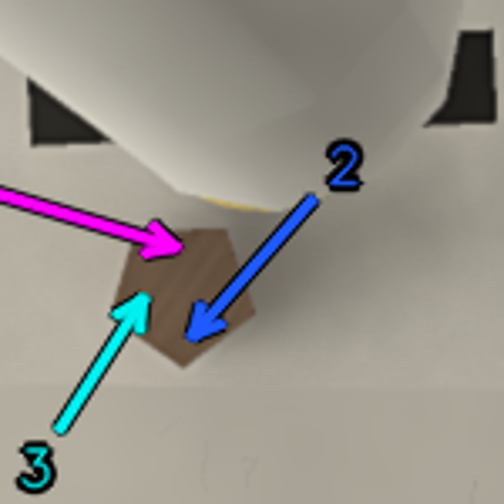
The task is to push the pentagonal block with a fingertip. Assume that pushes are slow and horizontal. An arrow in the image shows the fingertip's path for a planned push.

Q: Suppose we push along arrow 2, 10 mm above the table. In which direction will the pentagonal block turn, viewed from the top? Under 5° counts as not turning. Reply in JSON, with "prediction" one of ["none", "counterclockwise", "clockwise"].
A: {"prediction": "clockwise"}
